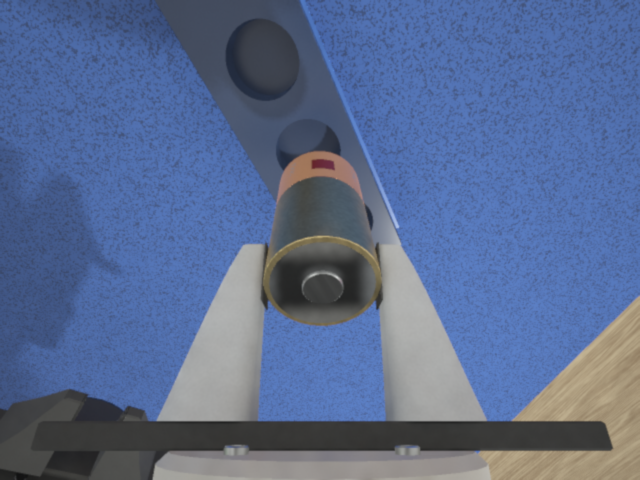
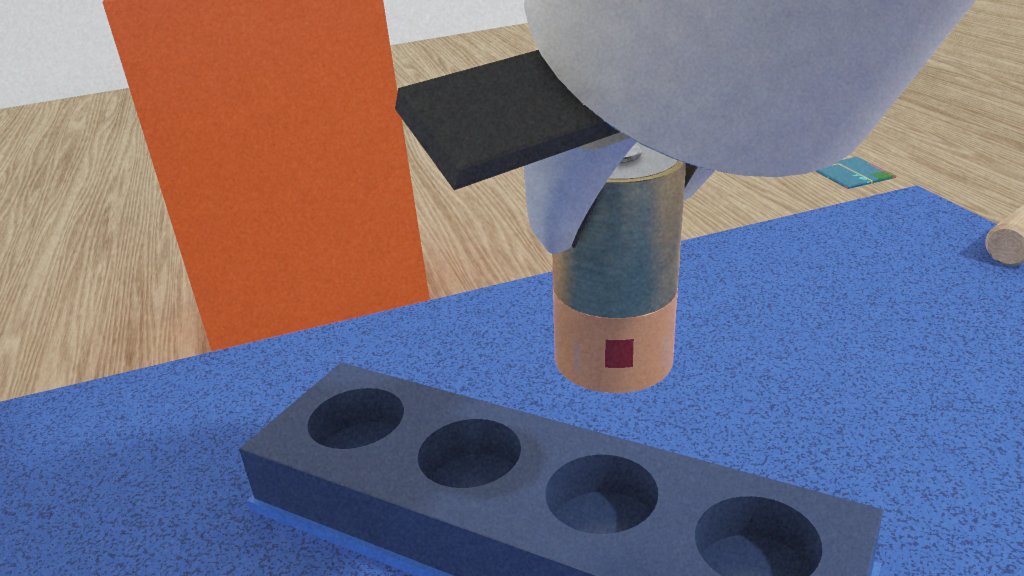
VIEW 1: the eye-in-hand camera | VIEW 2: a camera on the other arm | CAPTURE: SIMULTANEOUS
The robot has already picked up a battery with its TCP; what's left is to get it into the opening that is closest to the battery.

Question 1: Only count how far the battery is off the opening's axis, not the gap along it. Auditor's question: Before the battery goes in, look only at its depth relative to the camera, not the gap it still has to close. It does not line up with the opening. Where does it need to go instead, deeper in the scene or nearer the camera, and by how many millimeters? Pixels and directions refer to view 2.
Nearer the camera, 3.5 mm
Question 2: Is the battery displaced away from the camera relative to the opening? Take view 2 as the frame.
Yes
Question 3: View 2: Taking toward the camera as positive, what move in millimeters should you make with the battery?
3.5 mm
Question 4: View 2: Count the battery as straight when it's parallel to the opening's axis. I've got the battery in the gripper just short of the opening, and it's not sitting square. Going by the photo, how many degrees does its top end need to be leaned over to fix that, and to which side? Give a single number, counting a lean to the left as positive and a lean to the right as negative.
3°
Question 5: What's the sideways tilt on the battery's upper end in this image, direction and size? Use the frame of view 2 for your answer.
Right, 3°
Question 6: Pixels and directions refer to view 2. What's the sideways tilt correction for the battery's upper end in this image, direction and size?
Left, 3°
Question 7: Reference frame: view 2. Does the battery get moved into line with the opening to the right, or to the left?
left
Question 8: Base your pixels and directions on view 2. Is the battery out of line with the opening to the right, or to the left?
right
